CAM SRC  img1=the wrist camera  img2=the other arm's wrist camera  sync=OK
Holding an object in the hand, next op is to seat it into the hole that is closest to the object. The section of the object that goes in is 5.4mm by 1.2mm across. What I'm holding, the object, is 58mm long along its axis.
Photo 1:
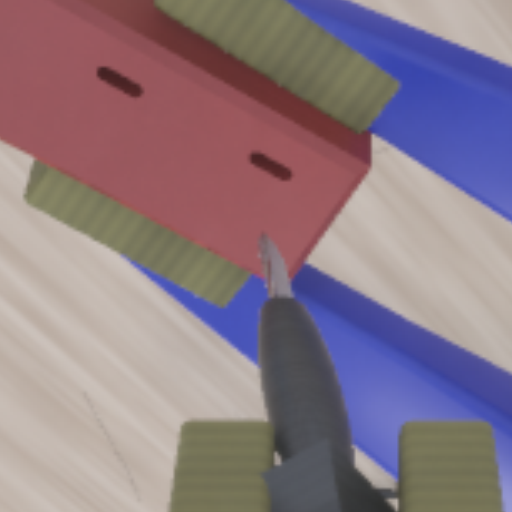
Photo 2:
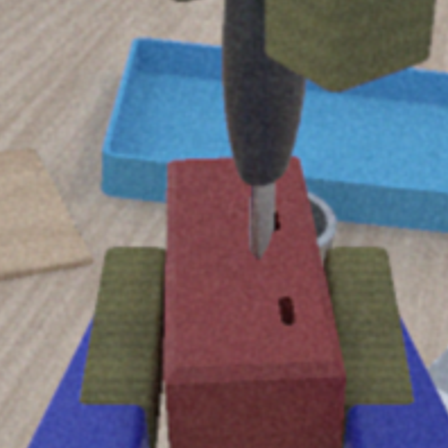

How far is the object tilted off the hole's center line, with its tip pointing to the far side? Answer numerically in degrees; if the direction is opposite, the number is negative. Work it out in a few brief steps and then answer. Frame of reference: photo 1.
If it were straight, the object would be seen about 31° from end-on
It's seen about 38° from end-on
Its back end leans 38 - 31 = 7° to the far side, so its tip points to the near side
=> -7

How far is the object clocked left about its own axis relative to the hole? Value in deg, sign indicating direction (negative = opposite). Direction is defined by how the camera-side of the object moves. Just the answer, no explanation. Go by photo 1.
-27

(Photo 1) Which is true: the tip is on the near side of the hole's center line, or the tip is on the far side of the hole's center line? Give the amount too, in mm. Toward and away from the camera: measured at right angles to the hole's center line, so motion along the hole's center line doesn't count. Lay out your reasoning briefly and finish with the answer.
Photo 1: tip at x=268, y=240, hole at x=270, y=166
Photo 2: tip at x=262, y=251, hole at x=286, y=310
Let g be the gap along the axis, d the offset away from photo 1's camera, and s the offset to the right in photo 1
s ≈ 0.7 mm
In photo 1 it looks 9.1 mm out along the axis: 0.47 g + 0.88 d = 9.1
In photo 2 it looks 7.1 mm out along the axis: 0.78 g - 0.33 d - 0.54 s = 7.1
Solving: g = 11.4 mm, d = 4.3 mm
=> Far side, 4.3 mm

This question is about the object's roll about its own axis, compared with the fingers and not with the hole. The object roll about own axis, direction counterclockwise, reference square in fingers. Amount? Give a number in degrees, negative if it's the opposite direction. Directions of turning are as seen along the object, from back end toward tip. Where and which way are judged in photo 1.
30

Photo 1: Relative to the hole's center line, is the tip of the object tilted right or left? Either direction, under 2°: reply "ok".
Left

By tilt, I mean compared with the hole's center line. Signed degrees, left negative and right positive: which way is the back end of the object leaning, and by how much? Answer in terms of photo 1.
+12°

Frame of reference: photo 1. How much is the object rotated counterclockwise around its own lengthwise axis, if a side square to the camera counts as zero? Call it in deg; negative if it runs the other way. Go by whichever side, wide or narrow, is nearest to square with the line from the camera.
22
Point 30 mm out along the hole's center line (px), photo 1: x=256, y=292
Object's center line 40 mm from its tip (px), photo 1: x=321, y=476
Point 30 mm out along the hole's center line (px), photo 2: x=292, y=104
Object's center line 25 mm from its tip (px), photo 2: x=264, y=90
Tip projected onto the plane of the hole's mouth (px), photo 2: x=261, y=323
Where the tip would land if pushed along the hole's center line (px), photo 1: x=273, y=195

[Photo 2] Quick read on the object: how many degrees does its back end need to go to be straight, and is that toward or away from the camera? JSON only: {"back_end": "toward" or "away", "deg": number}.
{"back_end": "away", "deg": 13}
